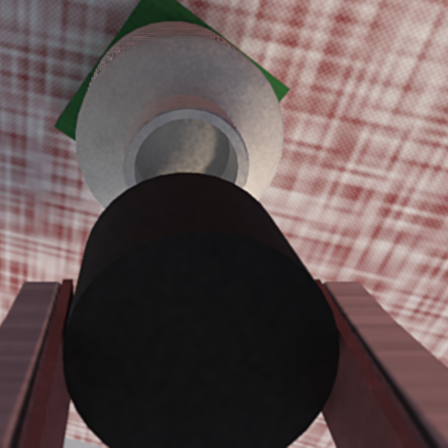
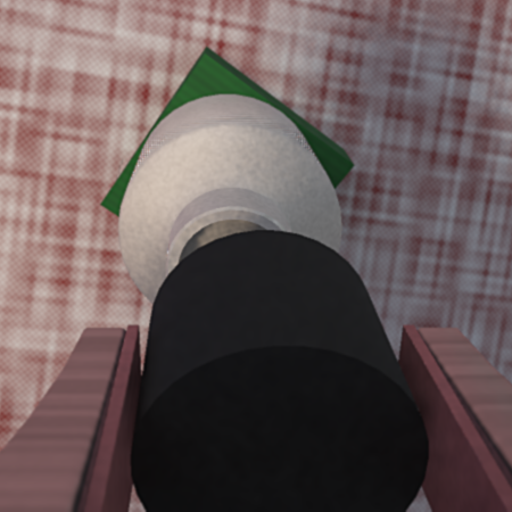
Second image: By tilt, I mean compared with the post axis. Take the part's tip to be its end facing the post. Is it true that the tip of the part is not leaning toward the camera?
No
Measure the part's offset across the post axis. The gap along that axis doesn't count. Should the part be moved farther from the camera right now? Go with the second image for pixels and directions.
Yes
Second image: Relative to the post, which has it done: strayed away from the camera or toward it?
toward
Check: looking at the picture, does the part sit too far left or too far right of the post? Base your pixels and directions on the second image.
Too far right
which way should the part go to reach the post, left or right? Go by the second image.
left
